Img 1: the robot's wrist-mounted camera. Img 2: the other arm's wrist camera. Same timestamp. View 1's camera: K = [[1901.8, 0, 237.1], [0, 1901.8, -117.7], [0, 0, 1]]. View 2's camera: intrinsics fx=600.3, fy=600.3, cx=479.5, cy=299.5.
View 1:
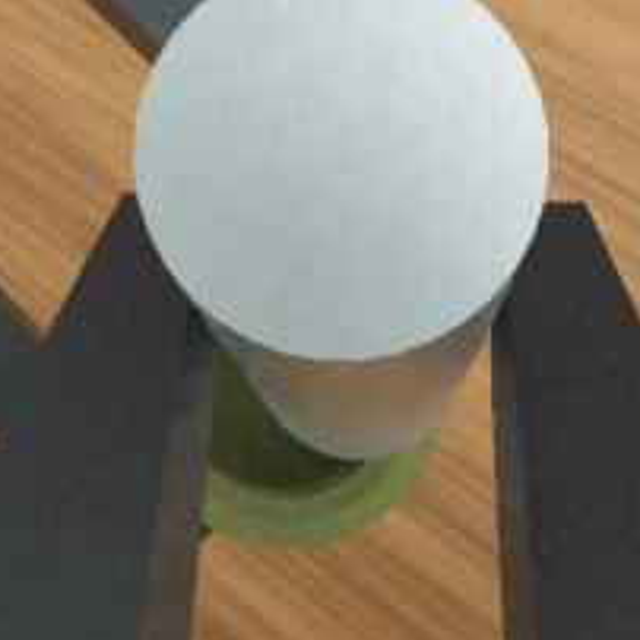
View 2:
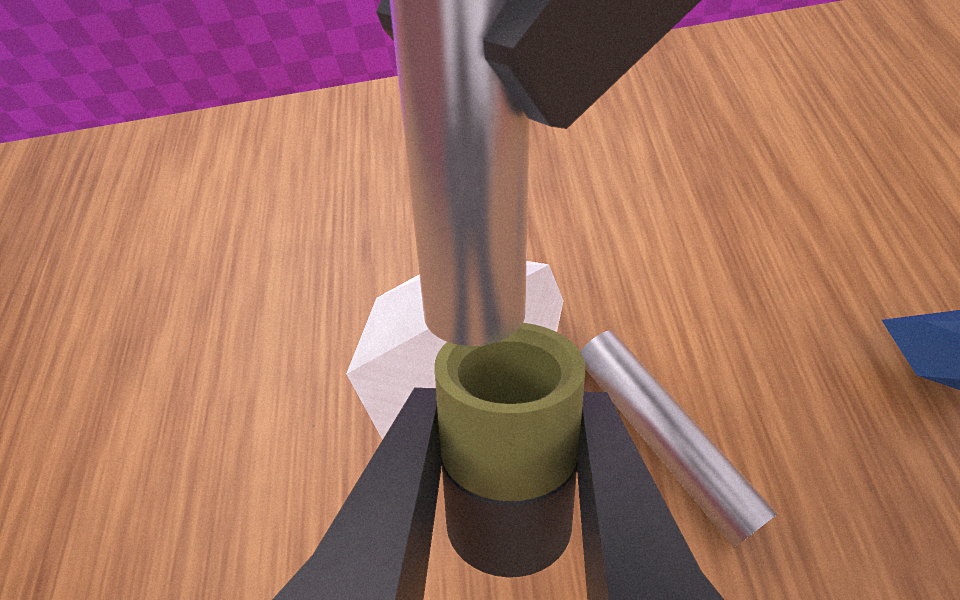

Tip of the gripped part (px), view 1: (358, 348)
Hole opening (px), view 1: (287, 386)
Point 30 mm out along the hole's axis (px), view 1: (301, 382)
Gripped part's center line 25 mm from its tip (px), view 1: (354, 306)
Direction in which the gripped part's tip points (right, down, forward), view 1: [0.07, 0.34, 0.94]
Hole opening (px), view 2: (509, 362)
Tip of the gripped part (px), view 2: (474, 312)
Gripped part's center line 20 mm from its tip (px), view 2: (469, 197)
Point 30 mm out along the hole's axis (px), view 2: (510, 184)
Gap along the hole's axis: 8.4 mm
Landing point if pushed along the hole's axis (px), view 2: (476, 355)
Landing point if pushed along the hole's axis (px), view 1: (351, 351)

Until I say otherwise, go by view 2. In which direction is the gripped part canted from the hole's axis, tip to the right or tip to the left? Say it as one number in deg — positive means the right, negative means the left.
0

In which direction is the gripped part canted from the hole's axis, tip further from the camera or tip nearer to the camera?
Further

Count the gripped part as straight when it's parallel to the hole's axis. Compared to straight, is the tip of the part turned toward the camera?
No

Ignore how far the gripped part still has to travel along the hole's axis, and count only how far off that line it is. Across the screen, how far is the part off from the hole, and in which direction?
5.4 mm to the left

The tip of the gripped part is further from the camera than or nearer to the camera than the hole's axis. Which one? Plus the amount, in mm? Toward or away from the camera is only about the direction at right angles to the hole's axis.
1.9 mm further

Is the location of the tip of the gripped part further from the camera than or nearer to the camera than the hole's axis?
Further

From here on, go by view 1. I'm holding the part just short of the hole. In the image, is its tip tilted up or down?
Down

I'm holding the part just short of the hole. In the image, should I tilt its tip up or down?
Up

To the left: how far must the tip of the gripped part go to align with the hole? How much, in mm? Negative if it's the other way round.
+5.1

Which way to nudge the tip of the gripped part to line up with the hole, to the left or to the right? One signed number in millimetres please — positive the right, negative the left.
-5.1

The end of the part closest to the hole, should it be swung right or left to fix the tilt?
It should be swung left.

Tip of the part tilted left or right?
Right
